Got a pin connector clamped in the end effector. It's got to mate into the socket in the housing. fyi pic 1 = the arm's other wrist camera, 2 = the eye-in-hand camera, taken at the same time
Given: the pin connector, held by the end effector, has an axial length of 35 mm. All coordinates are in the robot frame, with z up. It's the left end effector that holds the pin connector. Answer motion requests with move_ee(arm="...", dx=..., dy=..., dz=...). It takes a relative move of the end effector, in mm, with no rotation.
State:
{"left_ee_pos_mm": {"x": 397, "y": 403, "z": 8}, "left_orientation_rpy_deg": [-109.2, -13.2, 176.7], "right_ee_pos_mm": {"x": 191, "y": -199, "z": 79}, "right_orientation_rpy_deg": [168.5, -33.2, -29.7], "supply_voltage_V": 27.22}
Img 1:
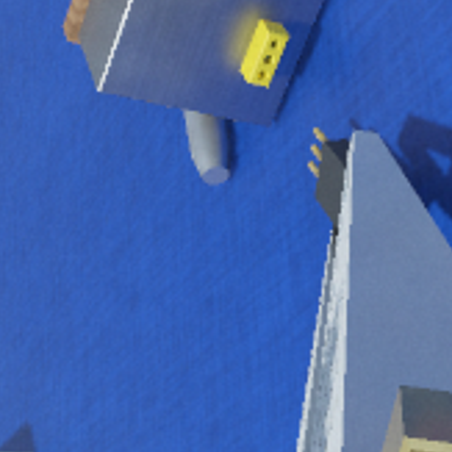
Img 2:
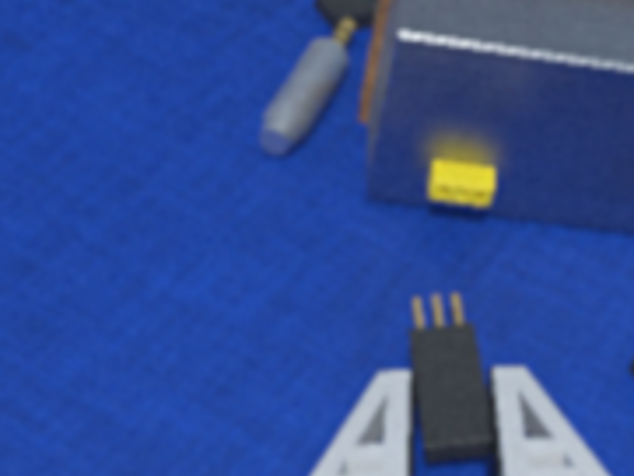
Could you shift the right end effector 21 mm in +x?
move_ee(arm="right", dx=21, dy=0, dz=0)
